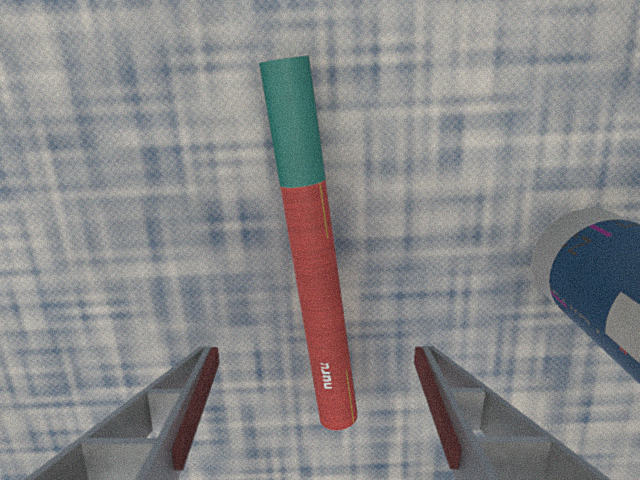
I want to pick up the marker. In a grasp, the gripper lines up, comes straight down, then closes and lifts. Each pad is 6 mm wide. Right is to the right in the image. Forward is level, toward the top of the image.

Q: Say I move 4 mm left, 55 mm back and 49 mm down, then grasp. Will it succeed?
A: Yes.

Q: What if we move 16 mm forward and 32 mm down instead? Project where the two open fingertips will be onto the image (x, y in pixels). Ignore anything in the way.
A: (234, 258) and (398, 258)

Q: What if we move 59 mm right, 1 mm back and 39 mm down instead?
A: (404, 297) and (555, 297)
